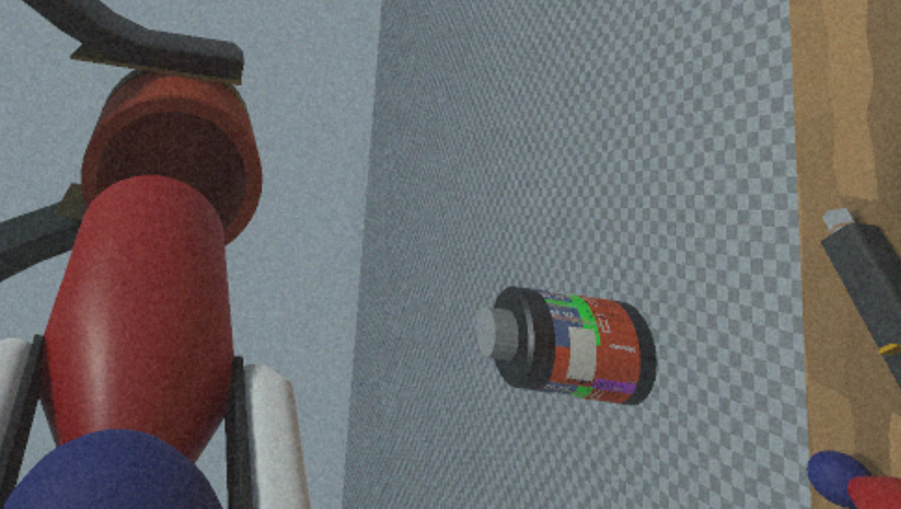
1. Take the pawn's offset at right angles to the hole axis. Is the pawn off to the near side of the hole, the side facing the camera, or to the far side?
near
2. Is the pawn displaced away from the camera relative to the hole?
No
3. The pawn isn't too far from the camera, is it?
No, it isn't.
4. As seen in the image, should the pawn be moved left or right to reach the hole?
Right
